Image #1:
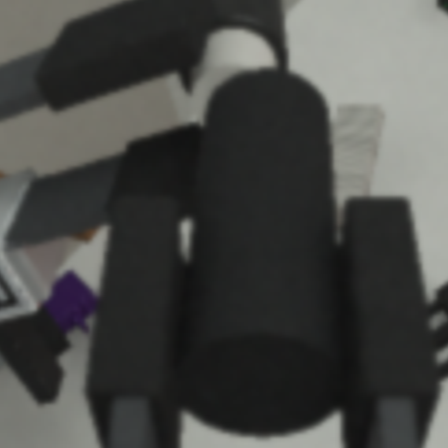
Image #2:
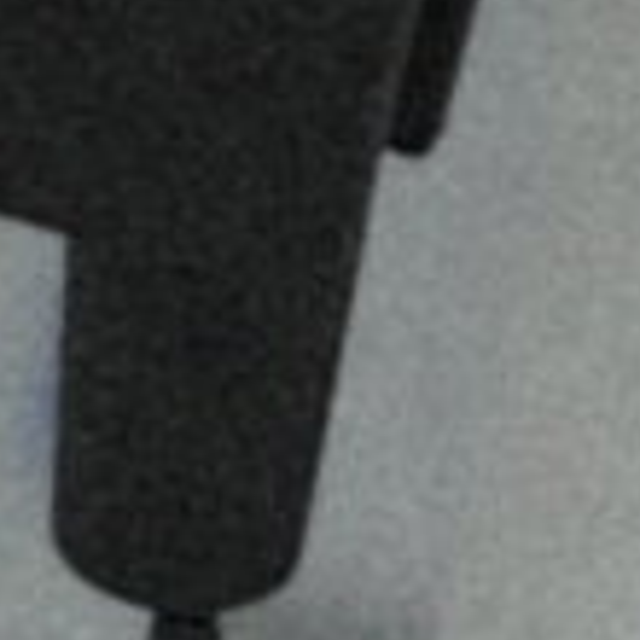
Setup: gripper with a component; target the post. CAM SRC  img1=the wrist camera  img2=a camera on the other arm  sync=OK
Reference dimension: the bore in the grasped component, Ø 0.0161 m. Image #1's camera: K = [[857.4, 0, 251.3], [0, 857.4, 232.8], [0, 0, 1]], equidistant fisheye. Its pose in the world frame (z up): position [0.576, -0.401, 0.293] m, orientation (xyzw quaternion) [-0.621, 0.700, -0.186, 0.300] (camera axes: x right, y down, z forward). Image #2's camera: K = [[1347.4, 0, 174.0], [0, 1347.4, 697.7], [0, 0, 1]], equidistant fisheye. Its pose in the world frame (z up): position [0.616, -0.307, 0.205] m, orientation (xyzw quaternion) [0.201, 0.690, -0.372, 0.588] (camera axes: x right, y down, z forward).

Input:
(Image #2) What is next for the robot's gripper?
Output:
Tilt the component's rear end 6 deg left and 4 deg farther from the camera, pivoting on its leading end. Move the component 1 mm right and 6 mm closer to the camera. Then push it straight on.
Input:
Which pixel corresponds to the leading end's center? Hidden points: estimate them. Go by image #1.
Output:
(267, 119)
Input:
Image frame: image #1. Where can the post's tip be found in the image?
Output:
(231, 127)
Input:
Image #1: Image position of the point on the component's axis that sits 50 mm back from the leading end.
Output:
(260, 380)
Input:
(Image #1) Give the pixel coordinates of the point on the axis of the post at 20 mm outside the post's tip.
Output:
(229, 197)
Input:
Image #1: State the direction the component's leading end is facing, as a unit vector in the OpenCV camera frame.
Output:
[0.03, -0.68, 0.73]
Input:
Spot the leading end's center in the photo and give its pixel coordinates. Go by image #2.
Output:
(177, 534)
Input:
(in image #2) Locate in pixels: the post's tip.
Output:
(185, 606)
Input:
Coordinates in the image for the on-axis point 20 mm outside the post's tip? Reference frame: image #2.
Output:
(186, 362)
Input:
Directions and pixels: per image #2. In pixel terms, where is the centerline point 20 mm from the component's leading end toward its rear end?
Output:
(206, 303)
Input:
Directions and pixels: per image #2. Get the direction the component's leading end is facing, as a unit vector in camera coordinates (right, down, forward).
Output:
[-0.10, 0.71, 0.70]
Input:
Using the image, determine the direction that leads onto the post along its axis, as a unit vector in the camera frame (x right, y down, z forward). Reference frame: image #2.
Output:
[0.00, 0.76, 0.65]
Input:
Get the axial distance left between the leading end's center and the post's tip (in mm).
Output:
2 mm
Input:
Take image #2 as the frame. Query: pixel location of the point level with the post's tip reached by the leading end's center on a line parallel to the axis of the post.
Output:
(177, 558)
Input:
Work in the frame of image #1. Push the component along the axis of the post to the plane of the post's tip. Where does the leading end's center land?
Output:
(266, 112)
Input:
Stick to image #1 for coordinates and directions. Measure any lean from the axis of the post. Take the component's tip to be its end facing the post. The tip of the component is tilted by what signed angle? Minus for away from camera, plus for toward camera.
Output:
+7°
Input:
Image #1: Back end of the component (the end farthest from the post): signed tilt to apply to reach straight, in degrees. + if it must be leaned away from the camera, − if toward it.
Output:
-7°
